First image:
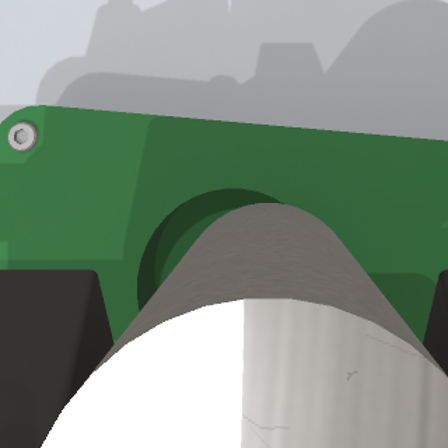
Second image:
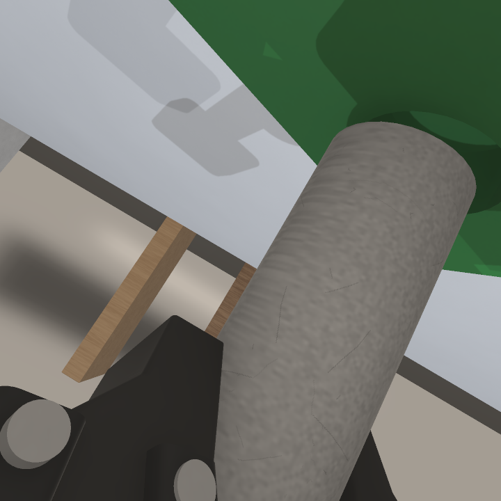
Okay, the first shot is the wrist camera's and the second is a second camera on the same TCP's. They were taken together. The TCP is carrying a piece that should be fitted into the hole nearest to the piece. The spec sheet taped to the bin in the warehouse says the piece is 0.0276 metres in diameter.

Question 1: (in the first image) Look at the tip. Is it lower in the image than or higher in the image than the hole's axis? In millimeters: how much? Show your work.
Tip at [268, 295], hole at [232, 286]
Gap along the axis ≈ 6.2 mm
Pushed straight in, it lands at [268, 287]
Its miss has a component of 1.5 px toward the bottom of the picture
Scale that way ≈ 6.48 px/mm
Offset = 1.5 / 6.48 = 0.2 mm
So: 0.2 mm lower
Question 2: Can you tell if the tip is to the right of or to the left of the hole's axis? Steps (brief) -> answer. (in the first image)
Tip at [268, 295], hole at [232, 286]
Gap along the axis ≈ 6.2 mm
Pushed straight in, it lands at [268, 287]
Its miss has a component of 36.0 px right
Scale that way ≈ 6.2 px/mm
Offset = 36.0 / 6.2 = 5.8 mm
So: Right
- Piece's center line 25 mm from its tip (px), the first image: [268, 336]
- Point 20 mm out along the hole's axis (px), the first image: [225, 313]
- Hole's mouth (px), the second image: [423, 169]
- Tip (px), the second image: [395, 175]
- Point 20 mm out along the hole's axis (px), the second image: [381, 252]
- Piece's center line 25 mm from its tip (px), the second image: [337, 288]
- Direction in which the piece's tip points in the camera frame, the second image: [0.50, -0.83, 0.23]
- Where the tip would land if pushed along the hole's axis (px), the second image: [408, 150]
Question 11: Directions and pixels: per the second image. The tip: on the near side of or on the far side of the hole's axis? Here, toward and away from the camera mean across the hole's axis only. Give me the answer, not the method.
Near side
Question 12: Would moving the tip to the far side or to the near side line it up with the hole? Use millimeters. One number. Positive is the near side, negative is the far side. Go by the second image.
-4.1
